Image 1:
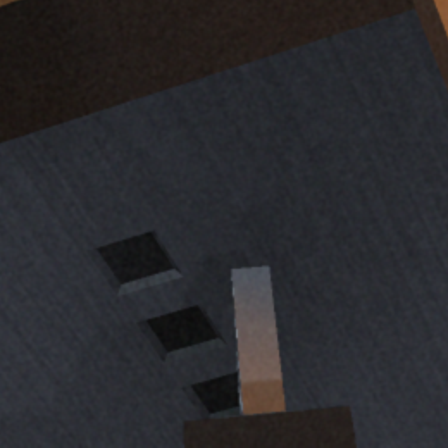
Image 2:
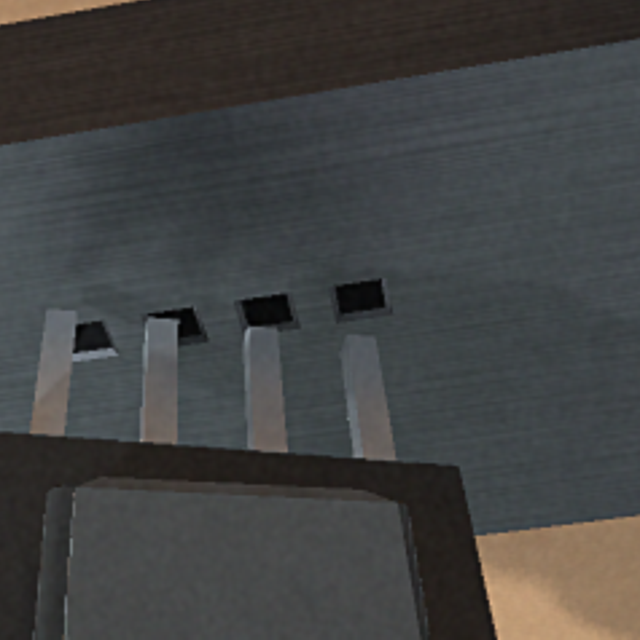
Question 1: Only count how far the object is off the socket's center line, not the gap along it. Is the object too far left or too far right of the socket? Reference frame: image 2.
left
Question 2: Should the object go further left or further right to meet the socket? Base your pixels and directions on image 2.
right
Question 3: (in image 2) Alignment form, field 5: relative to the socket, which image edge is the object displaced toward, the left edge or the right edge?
Left edge
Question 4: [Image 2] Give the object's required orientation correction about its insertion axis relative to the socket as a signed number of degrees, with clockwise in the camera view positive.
-20°
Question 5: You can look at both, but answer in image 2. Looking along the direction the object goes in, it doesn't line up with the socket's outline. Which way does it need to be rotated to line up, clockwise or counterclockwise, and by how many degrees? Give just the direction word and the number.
counterclockwise 20
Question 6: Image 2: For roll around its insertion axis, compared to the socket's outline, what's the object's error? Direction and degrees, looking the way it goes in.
Clockwise 20°
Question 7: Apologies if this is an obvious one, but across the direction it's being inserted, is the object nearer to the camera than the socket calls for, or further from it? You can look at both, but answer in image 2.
nearer
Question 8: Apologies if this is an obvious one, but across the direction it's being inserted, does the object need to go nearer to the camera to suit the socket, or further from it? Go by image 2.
further
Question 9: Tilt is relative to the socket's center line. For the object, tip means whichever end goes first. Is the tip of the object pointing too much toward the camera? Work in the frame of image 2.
No
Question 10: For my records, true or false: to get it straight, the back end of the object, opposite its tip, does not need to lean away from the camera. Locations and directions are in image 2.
False
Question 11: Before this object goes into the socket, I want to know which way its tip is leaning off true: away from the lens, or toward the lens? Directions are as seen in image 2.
Away from the lens
